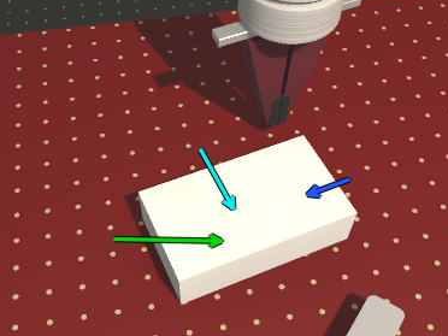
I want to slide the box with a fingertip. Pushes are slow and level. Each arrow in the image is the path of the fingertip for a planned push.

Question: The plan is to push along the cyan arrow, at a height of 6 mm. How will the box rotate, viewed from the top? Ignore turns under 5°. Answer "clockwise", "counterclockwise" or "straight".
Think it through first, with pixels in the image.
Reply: The push goes from [201, 150] to [233, 208].
In the image, it goes mostly down.
The center of mass is at [245, 215]. Projected to the push's height, it's at [244, 223].
The push's line passes through the center of mass.
Pushing down, through the center of mass, slides it with almost no turn.
Answer: straight
